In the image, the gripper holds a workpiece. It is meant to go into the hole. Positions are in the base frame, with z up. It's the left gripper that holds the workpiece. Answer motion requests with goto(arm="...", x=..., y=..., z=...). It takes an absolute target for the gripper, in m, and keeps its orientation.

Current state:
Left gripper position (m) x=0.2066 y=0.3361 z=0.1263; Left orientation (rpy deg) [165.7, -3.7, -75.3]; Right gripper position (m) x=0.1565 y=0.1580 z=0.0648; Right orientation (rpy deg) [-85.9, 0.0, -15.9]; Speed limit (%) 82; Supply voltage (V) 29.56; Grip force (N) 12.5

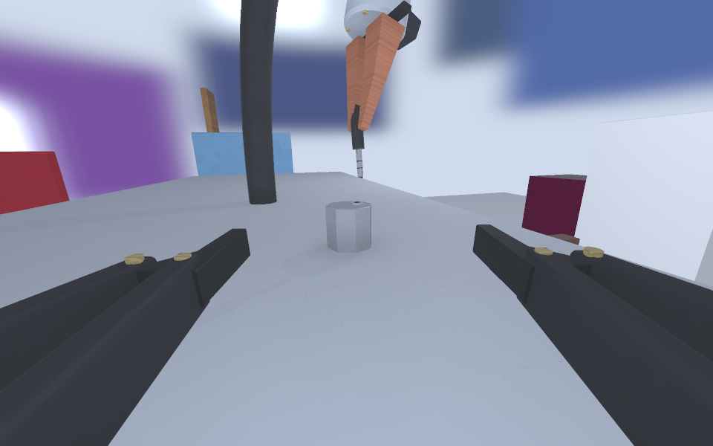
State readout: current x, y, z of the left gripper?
x=0.2066 y=0.3361 z=0.1263
